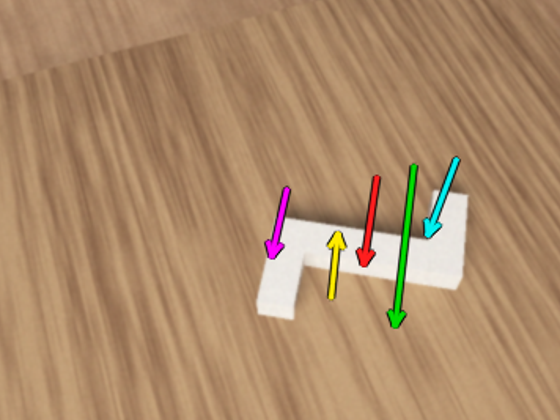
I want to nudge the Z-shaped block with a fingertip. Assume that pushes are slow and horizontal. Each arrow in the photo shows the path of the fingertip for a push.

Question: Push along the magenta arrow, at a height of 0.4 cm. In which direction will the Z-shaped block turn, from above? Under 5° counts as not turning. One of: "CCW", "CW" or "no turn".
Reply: CCW
